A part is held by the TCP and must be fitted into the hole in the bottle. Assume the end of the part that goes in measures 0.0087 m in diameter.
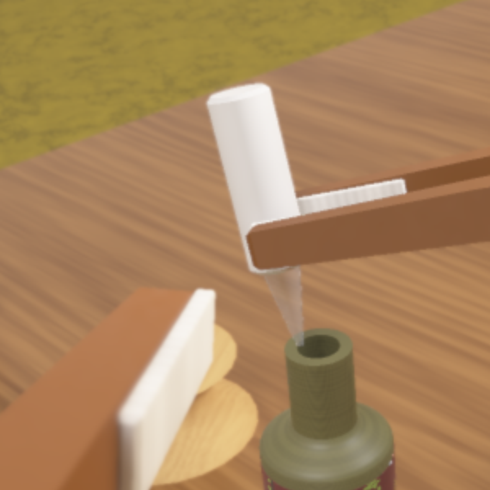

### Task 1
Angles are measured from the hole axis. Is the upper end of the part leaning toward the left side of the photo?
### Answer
Yes
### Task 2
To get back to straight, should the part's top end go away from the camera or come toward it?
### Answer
Toward
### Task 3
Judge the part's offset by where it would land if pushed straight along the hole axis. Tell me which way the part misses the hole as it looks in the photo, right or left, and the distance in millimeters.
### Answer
Left, 4 millimeters
